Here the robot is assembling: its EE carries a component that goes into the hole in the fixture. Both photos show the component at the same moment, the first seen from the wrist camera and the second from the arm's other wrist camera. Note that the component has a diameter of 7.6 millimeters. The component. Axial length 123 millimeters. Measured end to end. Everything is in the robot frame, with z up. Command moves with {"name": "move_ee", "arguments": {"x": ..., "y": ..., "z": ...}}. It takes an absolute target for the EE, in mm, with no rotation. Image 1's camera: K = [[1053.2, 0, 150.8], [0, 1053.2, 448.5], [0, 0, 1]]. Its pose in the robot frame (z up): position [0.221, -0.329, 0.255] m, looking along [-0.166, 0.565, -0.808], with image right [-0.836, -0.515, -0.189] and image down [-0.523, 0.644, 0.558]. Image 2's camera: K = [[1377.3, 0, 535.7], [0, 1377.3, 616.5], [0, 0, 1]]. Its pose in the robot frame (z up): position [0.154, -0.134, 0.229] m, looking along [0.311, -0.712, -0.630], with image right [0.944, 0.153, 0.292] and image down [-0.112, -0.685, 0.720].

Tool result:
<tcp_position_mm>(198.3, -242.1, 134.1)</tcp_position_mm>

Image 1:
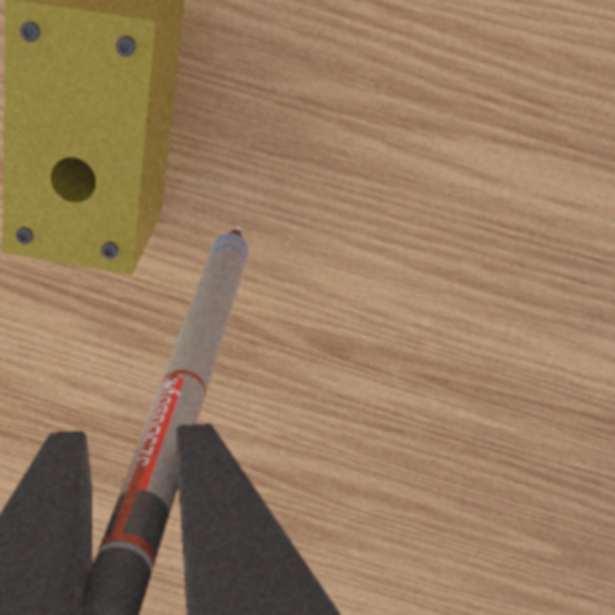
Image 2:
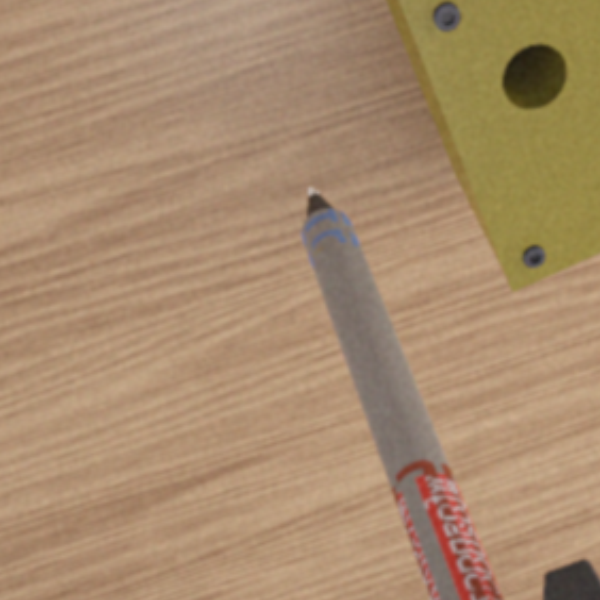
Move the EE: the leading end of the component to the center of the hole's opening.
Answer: {"name": "move_ee", "arguments": {"x": 233.2, "y": -227.4, "z": 128.0}}
